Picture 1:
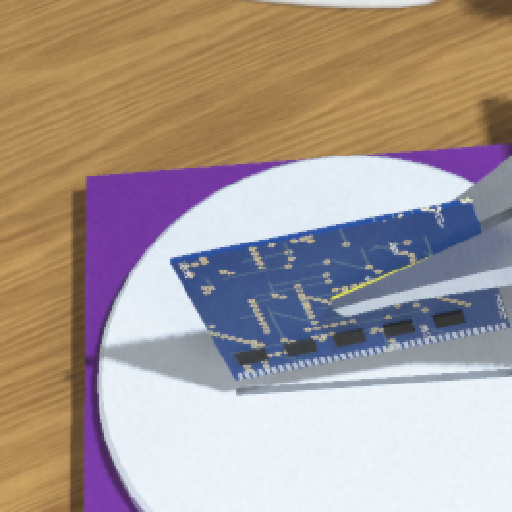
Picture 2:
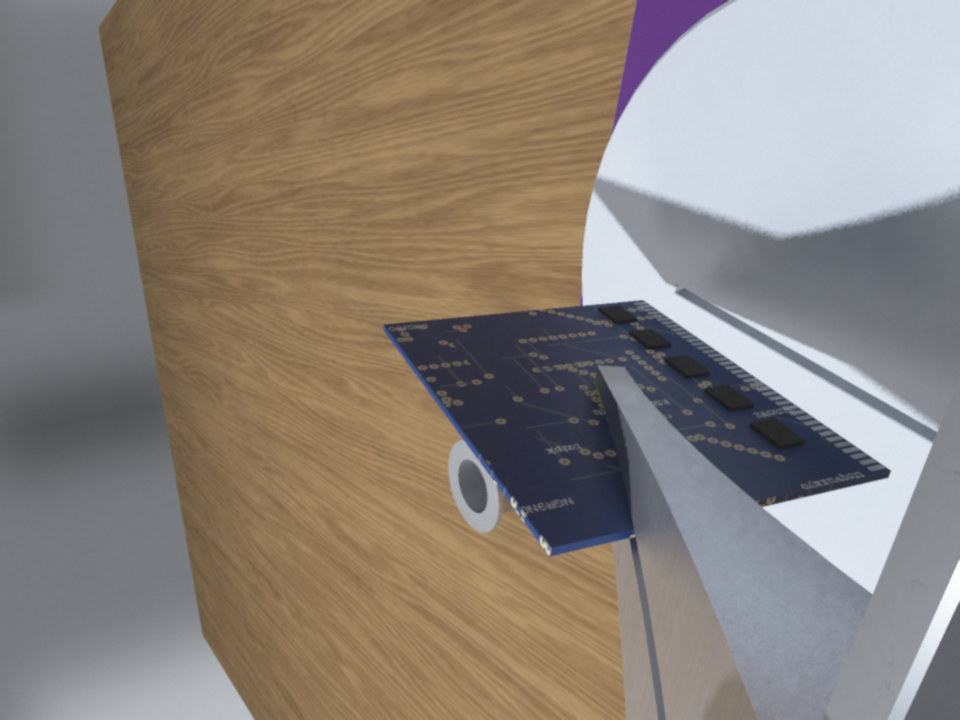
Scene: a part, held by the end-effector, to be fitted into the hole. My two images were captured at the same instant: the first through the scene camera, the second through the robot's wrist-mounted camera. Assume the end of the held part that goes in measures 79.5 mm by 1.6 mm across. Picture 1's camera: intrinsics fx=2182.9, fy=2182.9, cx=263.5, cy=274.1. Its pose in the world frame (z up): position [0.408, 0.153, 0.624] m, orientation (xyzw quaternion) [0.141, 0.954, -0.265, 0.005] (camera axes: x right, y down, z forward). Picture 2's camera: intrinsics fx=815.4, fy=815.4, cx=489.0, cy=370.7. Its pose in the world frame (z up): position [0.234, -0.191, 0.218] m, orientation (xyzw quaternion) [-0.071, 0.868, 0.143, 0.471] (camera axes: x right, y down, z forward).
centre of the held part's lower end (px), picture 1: [371, 352]
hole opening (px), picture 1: [373, 381]
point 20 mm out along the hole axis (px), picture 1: [370, 348]
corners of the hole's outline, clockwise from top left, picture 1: [238, 387], [509, 368], [509, 375], [239, 394]
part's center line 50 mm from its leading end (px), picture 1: [334, 266]
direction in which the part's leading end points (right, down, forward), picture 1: [0.24, 0.48, 0.84]
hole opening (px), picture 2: [797, 358]
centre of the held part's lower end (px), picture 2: [744, 373]
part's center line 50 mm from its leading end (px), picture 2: [540, 402]
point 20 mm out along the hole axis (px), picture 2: [737, 374]
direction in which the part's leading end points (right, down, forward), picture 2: [0.91, -0.11, 0.40]
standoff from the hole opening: 17.8 mm
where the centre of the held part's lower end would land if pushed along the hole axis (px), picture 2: [797, 358]
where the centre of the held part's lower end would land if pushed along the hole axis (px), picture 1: [373, 381]

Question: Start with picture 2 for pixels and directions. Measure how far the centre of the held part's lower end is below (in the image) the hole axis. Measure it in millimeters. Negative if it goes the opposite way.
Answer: 0.0

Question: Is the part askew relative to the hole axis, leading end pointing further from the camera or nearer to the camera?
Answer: nearer

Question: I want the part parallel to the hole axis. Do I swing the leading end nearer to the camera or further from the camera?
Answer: further

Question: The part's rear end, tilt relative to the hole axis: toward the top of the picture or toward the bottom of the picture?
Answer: up

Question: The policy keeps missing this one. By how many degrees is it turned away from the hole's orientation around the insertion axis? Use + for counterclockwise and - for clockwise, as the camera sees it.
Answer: 3°

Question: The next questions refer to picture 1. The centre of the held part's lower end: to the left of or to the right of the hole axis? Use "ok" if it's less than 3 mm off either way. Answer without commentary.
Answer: ok
